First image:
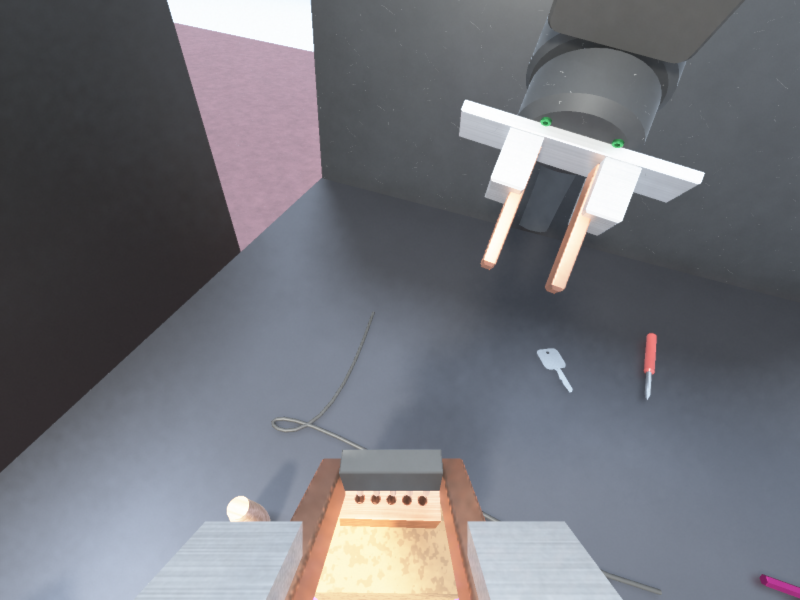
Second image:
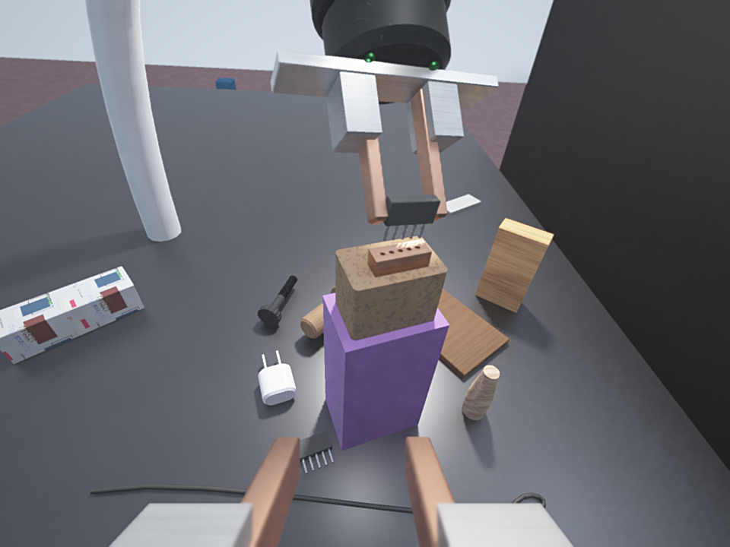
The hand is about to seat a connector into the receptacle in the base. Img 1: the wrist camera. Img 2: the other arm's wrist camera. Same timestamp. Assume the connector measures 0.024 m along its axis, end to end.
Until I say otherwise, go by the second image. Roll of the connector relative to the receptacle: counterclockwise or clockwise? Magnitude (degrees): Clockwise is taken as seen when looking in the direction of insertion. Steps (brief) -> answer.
Across its leading end, its midline runs from (382, 240) to (420, 237)
Matched to the receptacle, that would run from (382, 240) to (420, 237)
So it's rolled about 0°
So: 0°

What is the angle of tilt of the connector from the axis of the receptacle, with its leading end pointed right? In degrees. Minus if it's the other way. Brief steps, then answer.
Leading end at (402, 238)
20 mm back along its center line: (412, 205)
If it were straight, that would be at (407, 204)
The difference has a component of 5.1 px right
At about 2.09 px/mm, that's 5.1 / 2.09 = 2.4 mm
Its top leans asin(2.4 / 20) = 7° that way, so its leading end points left
So: -7

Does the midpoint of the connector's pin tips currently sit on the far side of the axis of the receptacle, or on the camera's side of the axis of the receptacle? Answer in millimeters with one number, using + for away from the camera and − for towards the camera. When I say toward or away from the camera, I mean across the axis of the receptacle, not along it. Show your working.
The second image: leading end at (402, 238), receptacle at (400, 250)
The first image: leading end at (393, 492), receptacle at (391, 499)
Let g be the gap along the axis, d the offset away from the second image's camera, and s the offset to the right in the second image
s ≈ 0.0 mm
In the second image it looks 6.0 mm out along the axis: 0.8 g + 0.59 d = 6.0
In the first image it looks 1.8 mm out along the axis: 0.25 g - 0.94 d + 0.21 s = 1.8
Solving: g = 7.5 mm, d = 0.1 mm
So: +0.1

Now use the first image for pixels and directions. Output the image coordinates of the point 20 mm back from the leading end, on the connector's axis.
(391, 466)

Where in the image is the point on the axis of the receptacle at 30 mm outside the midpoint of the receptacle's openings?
(401, 467)

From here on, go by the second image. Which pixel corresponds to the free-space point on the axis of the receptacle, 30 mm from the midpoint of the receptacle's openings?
(408, 200)

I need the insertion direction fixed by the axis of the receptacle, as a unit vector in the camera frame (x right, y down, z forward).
[-0.06, 0.76, 0.65]

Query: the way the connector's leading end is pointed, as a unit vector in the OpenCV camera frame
[-0.18, 0.74, 0.65]

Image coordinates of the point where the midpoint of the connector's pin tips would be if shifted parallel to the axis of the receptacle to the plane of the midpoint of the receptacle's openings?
(400, 250)

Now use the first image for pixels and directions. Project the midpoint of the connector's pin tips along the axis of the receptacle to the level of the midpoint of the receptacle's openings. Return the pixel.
(391, 499)

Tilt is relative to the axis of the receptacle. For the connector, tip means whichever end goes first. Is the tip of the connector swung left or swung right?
It's swung right.

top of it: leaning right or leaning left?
left
